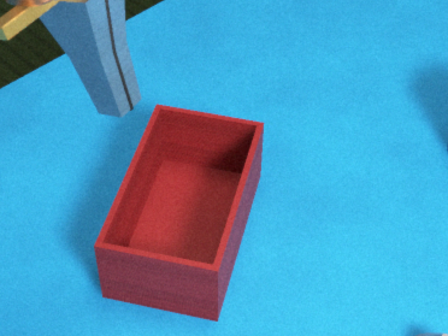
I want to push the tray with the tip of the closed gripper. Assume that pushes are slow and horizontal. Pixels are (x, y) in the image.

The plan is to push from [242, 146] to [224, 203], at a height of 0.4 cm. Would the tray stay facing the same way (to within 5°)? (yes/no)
no
